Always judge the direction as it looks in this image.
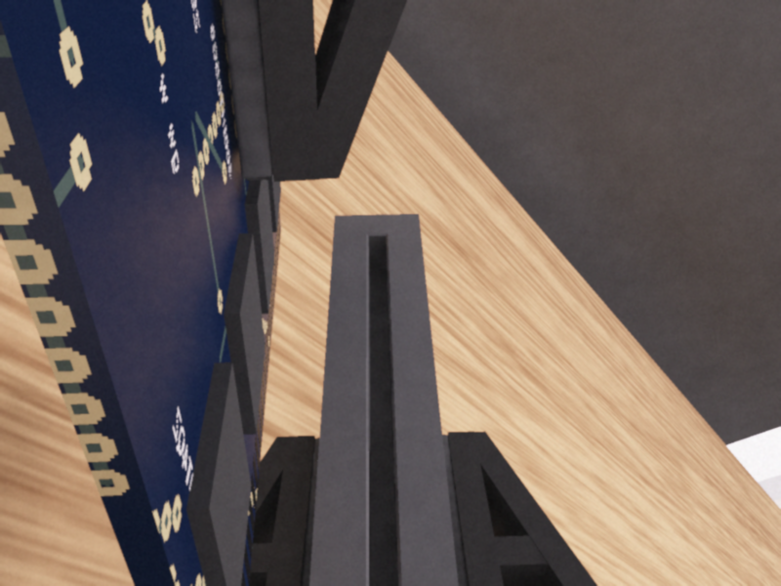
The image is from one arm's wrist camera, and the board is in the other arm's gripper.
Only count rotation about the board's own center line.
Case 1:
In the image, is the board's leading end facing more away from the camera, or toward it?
Away

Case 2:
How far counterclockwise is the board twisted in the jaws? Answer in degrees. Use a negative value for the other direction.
-5
